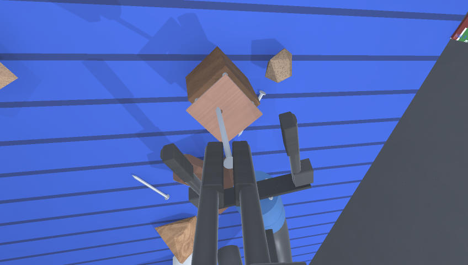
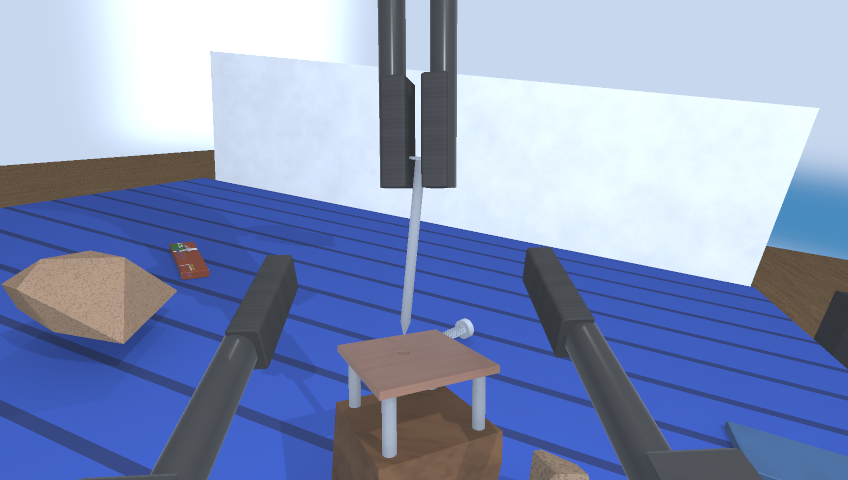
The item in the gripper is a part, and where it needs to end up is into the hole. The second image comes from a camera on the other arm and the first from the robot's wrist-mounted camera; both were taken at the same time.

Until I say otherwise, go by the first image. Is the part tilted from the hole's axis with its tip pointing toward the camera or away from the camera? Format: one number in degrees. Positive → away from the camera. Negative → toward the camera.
-5

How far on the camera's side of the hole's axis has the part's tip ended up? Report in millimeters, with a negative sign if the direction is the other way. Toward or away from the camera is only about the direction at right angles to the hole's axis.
6

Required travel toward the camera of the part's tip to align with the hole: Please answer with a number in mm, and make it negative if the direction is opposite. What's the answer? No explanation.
-6
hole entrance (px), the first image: (219, 111)
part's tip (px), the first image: (217, 106)
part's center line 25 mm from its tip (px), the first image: (221, 122)
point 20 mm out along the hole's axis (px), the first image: (219, 121)
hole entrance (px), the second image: (403, 352)
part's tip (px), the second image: (404, 335)
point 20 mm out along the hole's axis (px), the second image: (403, 303)
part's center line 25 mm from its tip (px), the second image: (409, 278)
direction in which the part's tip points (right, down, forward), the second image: [-0.10, 0.97, 0.21]
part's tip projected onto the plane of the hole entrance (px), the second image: (404, 346)
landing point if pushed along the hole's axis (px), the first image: (217, 104)

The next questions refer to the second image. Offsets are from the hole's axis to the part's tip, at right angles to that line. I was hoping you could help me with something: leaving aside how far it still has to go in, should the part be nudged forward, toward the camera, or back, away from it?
forward

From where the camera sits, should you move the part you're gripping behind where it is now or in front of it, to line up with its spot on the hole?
In front
